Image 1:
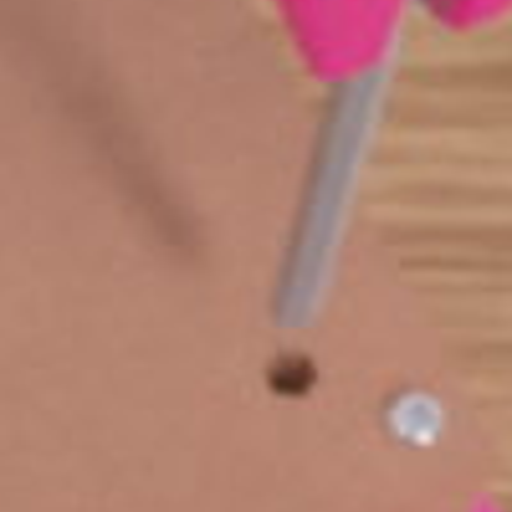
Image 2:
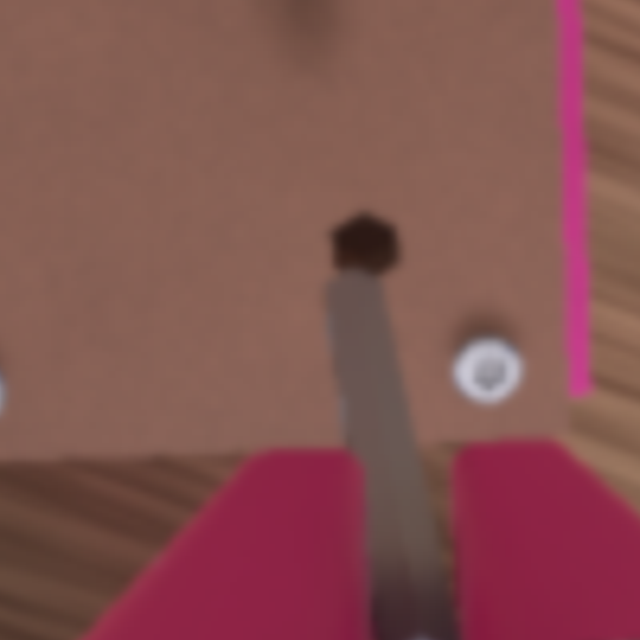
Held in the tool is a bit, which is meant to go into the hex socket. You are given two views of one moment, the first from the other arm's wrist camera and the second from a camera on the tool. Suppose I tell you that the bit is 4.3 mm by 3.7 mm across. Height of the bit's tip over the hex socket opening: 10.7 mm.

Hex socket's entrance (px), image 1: (290, 372)
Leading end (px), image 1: (292, 310)
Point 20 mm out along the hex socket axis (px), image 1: (318, 249)
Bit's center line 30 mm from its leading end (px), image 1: (353, 99)
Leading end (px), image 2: (353, 296)
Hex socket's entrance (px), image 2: (365, 247)
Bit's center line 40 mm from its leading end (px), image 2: (403, 564)
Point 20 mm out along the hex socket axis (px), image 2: (374, 349)
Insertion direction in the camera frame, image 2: [-0.10, -0.14, 0.99]
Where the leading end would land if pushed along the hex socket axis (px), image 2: (349, 244)
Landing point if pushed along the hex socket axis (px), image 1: (278, 374)
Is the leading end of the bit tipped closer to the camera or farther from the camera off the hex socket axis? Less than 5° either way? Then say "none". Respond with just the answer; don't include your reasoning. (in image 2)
none
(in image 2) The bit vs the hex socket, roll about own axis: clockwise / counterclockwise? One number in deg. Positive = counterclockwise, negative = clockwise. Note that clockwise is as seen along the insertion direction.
0.0
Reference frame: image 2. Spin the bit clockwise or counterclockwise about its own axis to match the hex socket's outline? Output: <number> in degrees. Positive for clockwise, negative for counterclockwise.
0.0
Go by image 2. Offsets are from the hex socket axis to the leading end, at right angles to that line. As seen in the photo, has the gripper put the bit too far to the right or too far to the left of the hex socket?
It has put it too far to the left.
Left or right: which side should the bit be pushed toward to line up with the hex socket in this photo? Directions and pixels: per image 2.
right
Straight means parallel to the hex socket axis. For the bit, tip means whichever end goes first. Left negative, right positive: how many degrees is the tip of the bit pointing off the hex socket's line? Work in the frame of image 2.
-2.0°
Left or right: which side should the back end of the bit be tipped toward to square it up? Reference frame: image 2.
Left
